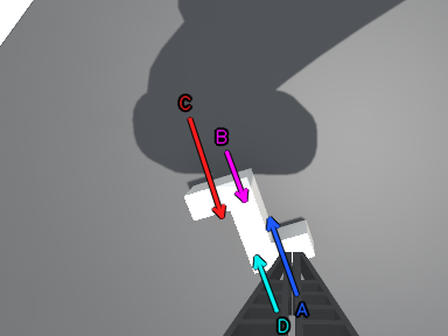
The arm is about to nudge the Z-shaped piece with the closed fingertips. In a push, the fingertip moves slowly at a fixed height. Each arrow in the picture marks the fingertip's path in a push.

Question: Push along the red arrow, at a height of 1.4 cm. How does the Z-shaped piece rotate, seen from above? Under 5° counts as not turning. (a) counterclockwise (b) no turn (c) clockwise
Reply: a
